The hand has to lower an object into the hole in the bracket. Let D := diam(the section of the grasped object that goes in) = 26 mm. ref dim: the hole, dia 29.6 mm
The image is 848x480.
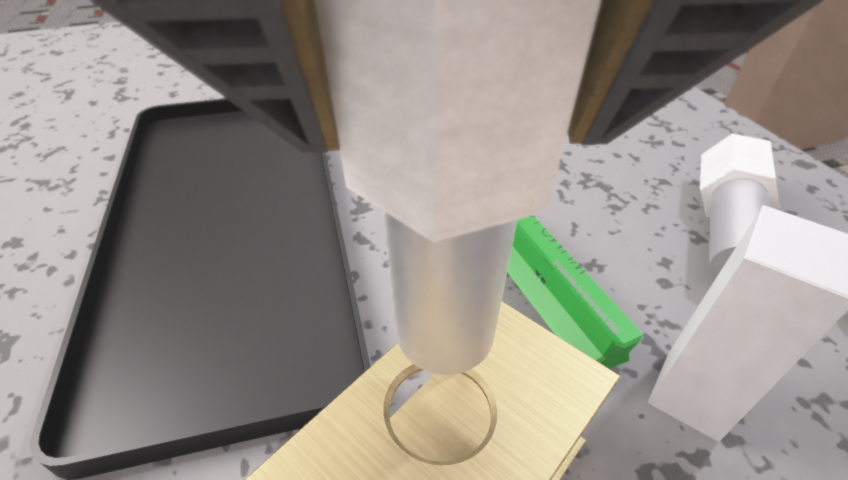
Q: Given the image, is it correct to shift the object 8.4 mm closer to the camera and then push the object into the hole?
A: No. Tilt the object's upper end 6 degrees farther from the camera, pivoting on its tip. Then make that move, and push it straight in.
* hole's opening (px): (440, 407)
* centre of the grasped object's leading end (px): (445, 329)
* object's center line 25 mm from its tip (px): (447, 271)
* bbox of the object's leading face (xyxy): [396, 288, 494, 374]
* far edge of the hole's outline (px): (443, 363)
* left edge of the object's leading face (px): (396, 324)
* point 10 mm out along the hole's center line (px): (441, 389)
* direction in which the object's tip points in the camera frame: [0.03, 0.66, 0.76]
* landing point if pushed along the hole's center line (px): (440, 381)
